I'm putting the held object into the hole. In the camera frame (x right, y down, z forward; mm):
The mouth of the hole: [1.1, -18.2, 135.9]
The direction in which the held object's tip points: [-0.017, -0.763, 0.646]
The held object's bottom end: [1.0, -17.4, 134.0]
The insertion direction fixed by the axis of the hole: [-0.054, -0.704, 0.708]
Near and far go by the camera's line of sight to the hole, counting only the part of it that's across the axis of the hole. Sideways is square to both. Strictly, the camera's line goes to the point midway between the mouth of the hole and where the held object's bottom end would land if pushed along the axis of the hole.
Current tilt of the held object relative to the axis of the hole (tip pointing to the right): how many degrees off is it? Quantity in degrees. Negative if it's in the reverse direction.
3

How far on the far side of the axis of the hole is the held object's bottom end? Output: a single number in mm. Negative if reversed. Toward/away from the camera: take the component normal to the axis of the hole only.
-0.8

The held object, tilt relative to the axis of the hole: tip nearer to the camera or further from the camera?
nearer
